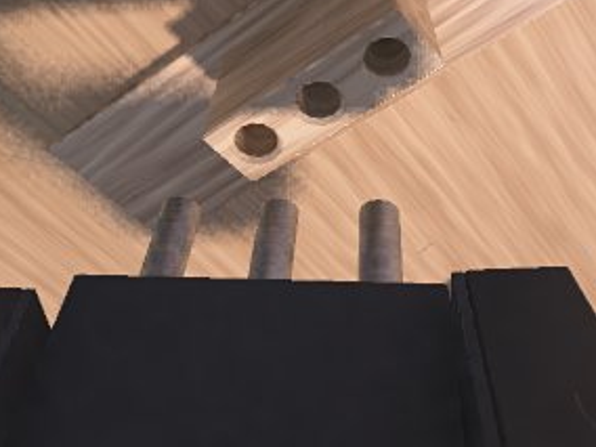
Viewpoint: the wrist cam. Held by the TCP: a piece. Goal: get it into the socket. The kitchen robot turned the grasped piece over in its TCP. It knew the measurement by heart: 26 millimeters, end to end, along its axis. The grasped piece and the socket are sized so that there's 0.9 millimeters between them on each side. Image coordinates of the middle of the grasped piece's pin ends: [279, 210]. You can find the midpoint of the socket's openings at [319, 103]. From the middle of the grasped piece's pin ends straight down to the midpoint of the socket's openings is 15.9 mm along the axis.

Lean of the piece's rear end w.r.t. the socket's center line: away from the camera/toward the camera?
away
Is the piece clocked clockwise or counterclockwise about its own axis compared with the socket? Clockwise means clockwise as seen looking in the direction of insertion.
clockwise
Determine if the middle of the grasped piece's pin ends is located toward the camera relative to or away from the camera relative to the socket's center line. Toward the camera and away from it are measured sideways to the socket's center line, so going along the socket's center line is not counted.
away
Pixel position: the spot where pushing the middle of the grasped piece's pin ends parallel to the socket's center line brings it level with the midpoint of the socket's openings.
[287, 118]
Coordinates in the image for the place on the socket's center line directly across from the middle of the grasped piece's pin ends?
[317, 194]
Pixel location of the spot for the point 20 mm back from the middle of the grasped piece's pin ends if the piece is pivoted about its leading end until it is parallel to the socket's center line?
[263, 393]
